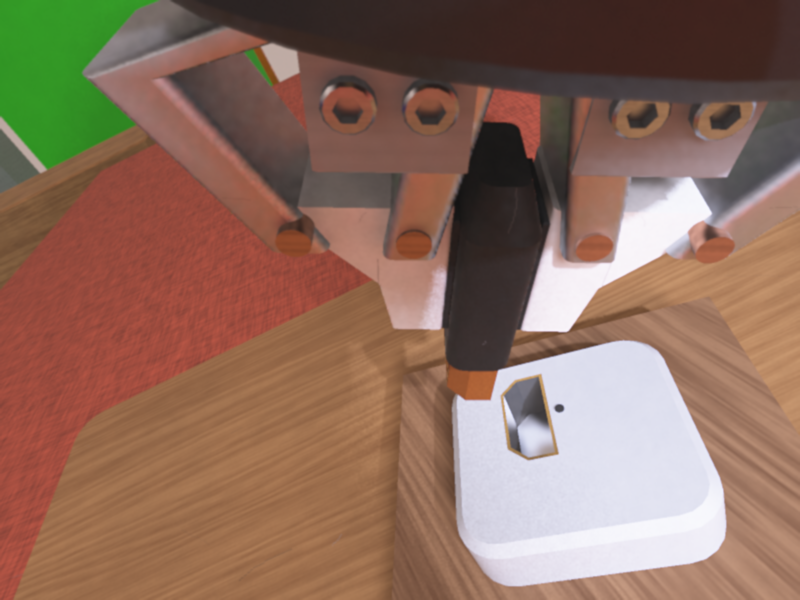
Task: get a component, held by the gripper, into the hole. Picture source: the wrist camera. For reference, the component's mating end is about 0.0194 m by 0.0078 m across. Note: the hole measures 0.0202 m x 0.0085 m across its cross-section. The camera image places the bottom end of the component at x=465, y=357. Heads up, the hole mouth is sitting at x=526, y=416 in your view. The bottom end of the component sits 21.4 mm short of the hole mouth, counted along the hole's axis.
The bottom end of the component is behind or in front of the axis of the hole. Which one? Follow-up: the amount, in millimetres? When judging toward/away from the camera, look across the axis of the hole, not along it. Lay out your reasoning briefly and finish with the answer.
Tip at x=465, y=357, hole at x=526, y=416
Gap along the axis ≈ 21.4 mm
Pushed straight in, it lands at x=496, y=423
Its miss has a component of 4.3 px away from the viewer
Scale that way ≈ 3.74 px/mm
Offset = 4.3 / 3.74 = 1.1 mm
Answer: 1.1 mm behind

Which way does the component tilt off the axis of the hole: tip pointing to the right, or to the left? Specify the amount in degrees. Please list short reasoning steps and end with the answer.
Tip at x=465, y=357
30 mm back along its center line: x=485, y=241
If it were straight, that would be at x=406, y=234
The difference has a component of 67.9 px to the right
At about 6.4 px/mm, that's 67.9 / 6.4 = 10.6 mm
Its upper end leans asin(10.6 / 30) = 21° that way, so its tip points to the left
Answer: 21 deg left

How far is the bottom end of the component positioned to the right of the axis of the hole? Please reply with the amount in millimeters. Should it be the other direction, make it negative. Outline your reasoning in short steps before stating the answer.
Tip at x=465, y=357, hole at x=526, y=416
Gap along the axis ≈ 21.4 mm
Pushed straight in, it lands at x=496, y=423
Its miss has a component of 30.2 px to the left
Scale that way ≈ 4.68 px/mm
Offset = 30.2 / 4.68 = 6.5 mm
Answer: -6.5

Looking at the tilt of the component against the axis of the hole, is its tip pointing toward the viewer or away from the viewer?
Away

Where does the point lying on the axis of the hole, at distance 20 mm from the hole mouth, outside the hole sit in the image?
x=500, y=353

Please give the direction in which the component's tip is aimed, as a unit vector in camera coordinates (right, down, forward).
[-0.01, 0.67, 0.74]

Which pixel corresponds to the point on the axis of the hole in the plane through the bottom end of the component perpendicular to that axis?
x=498, y=348
